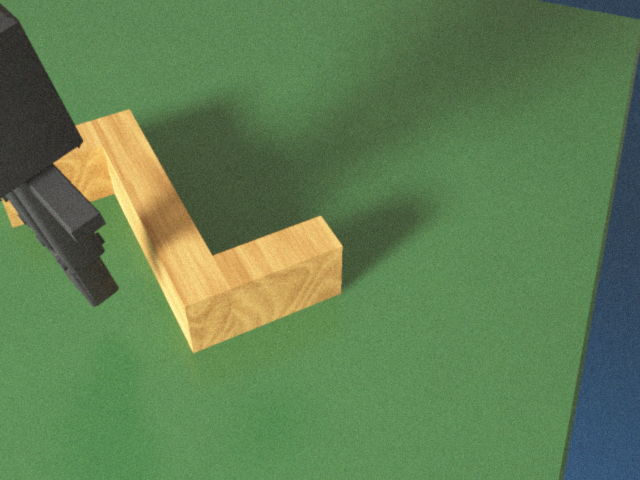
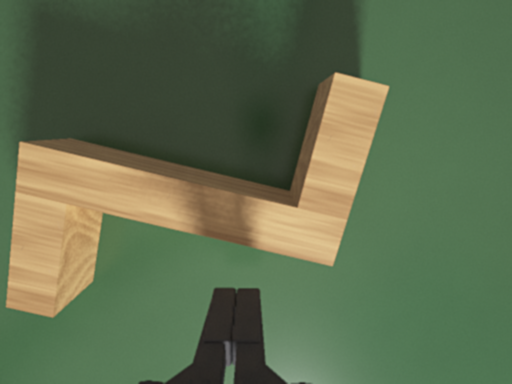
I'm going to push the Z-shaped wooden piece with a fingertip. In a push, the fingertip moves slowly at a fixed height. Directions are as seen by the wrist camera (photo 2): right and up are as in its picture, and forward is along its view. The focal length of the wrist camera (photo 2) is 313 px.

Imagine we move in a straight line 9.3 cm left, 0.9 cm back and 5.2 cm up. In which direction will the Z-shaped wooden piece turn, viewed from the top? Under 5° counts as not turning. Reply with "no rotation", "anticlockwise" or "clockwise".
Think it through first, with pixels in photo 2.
The push goes from (237, 299) to (0, 174).
In photo 2, it goes mostly left.
The center of mass is at (190, 196). Projected to the push's height, it's at (185, 201).
The push's line passes below the center of mass.
Pushing left, below the center of mass, turns it clockwise.
Answer: clockwise
